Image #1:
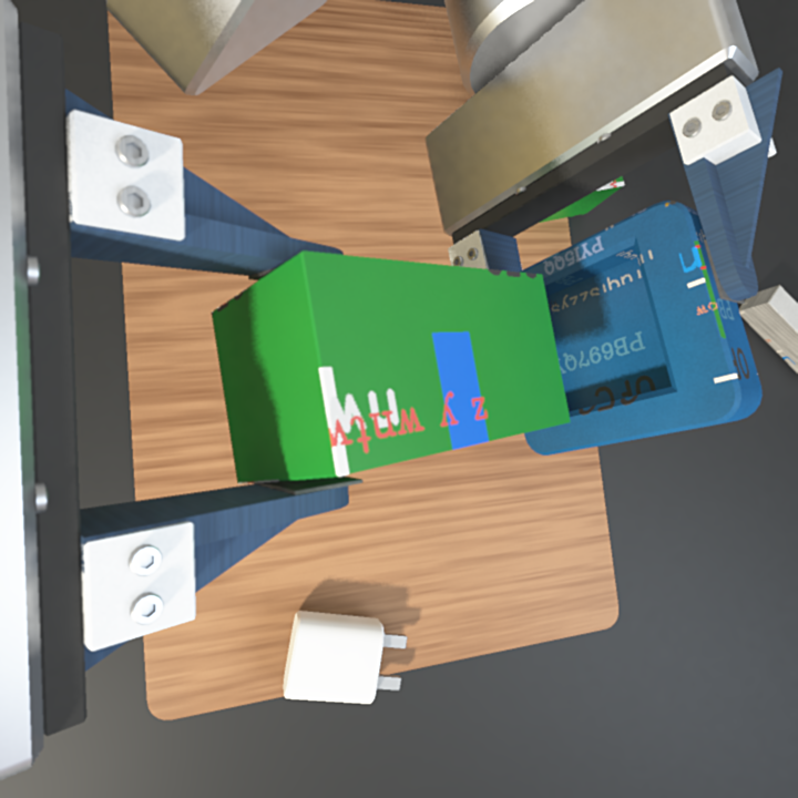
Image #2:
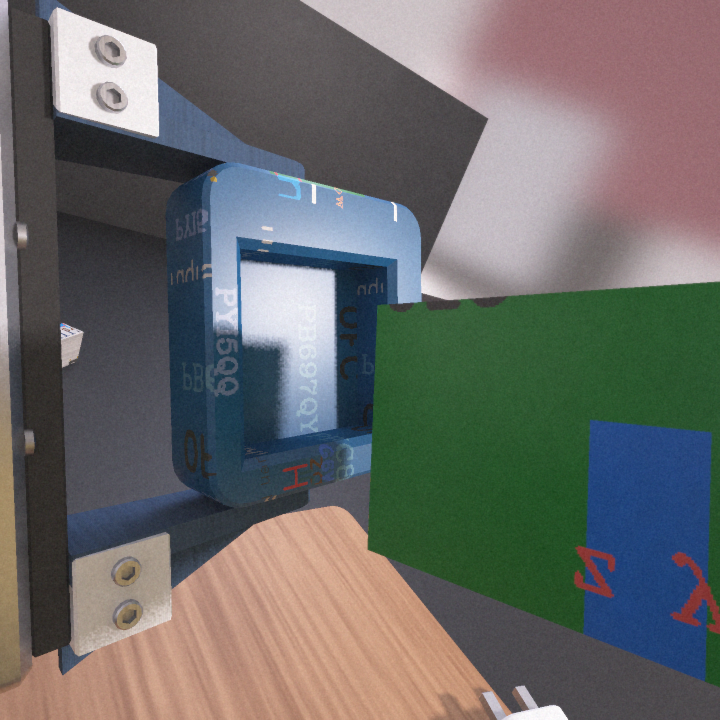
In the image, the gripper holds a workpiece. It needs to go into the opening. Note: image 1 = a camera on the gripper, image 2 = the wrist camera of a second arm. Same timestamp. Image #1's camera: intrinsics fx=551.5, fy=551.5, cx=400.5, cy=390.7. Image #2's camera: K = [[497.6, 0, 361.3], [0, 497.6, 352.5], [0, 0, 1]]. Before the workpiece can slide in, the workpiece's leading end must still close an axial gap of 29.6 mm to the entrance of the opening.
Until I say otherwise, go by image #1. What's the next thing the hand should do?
Swing the workpiece's tail end 3 degrees toward the top of the picture, pivoting on its tip. Twist it 5 degrees anticlockwise, as seen from its tail end. Shift the workpiece 9.0 mm toward the top of the picture and 11.6 mm nearer to the camera. Then slide it straight in.

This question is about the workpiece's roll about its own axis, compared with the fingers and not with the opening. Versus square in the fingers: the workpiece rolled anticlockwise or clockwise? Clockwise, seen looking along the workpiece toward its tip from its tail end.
Anticlockwise
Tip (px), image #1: (497, 362)
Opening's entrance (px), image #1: (583, 337)
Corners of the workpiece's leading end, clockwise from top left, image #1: (437, 313), (542, 274), (571, 422), (459, 437)
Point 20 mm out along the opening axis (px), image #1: (549, 335)
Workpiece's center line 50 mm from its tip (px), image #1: (374, 372)
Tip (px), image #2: (440, 420)
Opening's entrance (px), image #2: (329, 351)
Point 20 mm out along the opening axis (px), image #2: (389, 353)
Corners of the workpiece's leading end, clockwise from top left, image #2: (375, 305), (495, 325), (488, 505), (365, 549)
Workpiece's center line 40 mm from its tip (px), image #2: (661, 448)
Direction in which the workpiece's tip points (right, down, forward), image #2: [-0.73, -0.01, 0.69]
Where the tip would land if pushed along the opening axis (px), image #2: (345, 406)
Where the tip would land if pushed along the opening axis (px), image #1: (551, 362)
